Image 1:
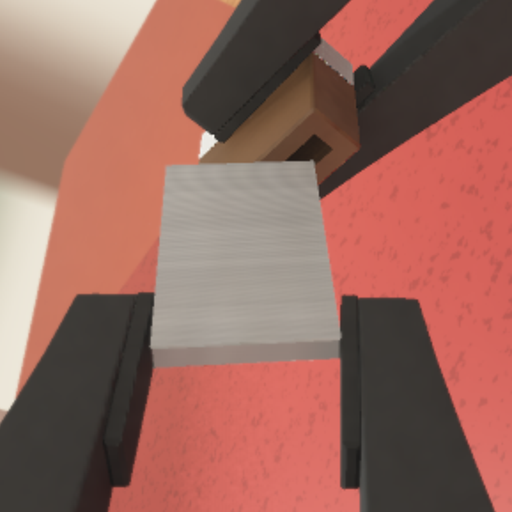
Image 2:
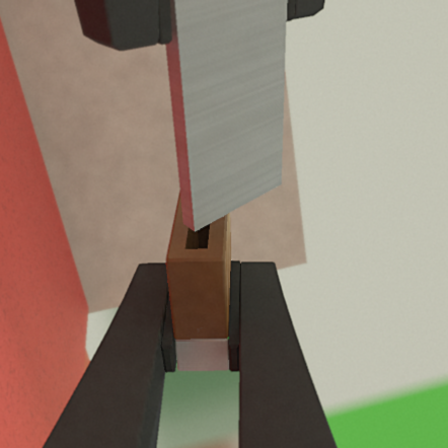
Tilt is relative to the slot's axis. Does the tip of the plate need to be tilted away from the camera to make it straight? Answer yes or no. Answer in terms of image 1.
no
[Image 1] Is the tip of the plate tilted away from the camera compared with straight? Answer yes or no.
yes
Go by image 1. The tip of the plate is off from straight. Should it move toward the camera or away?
toward
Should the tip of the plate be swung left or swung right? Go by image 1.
It should be swung right.
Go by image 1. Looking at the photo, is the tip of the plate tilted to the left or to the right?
To the left.
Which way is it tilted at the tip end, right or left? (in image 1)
left
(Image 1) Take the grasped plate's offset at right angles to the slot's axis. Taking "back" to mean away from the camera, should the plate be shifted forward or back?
back
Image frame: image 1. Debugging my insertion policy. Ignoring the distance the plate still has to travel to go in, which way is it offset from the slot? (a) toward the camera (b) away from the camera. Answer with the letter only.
a
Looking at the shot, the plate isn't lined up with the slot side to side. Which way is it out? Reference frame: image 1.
Left
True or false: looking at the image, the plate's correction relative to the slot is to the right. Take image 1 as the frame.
True
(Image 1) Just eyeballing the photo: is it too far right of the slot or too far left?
It's too far left.
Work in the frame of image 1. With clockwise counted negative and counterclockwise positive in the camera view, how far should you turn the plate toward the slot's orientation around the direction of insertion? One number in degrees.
+46.8°
